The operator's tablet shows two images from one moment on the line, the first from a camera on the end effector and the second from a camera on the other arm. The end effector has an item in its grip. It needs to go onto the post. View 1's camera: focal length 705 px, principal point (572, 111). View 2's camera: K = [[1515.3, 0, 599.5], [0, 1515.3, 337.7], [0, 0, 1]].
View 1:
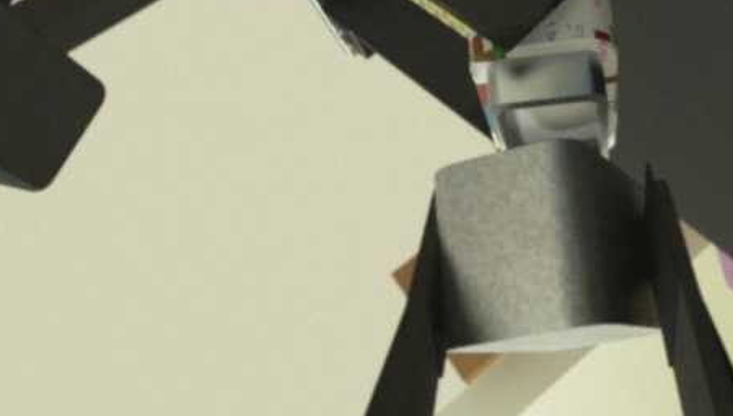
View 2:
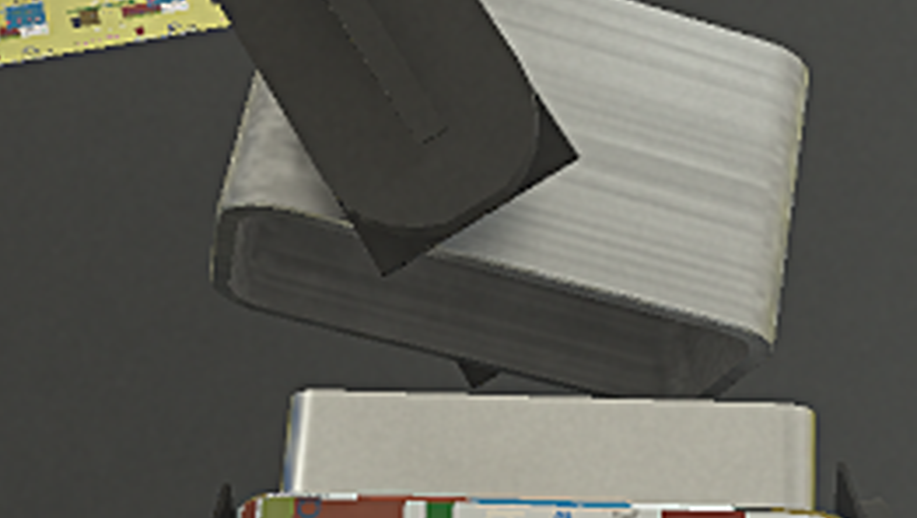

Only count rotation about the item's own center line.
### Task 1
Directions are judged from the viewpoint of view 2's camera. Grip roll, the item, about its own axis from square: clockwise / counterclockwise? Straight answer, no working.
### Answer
clockwise
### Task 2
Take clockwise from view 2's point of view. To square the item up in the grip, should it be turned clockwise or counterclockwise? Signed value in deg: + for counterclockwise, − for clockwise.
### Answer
22
